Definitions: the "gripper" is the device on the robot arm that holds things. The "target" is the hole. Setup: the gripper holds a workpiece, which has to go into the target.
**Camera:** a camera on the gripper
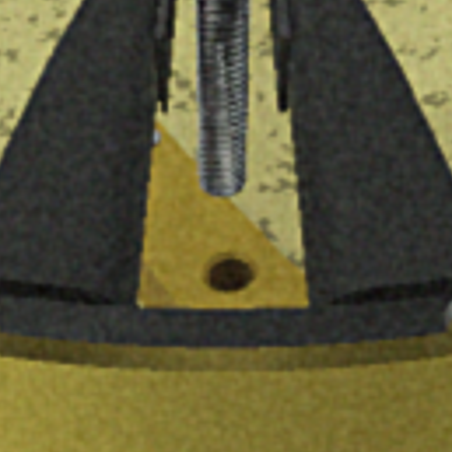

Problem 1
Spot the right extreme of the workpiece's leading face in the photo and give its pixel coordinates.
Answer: (245, 180)
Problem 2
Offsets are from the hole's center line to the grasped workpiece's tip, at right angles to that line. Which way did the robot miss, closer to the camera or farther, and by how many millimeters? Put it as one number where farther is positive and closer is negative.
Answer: -8.2 mm
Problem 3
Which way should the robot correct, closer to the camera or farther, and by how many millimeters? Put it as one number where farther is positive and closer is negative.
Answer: +8.2 mm
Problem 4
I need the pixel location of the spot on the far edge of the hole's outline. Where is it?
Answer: (226, 255)
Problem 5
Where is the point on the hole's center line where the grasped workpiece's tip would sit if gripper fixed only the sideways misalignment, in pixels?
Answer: (202, 152)
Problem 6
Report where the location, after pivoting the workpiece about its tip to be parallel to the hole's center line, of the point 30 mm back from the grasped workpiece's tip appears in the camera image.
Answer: (195, 48)
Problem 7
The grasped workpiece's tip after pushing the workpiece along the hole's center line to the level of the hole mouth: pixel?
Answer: (247, 300)
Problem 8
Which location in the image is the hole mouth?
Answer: (229, 271)
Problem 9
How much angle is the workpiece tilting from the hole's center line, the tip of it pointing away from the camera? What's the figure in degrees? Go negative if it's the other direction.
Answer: 1
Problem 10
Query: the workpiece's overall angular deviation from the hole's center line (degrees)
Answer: 7°
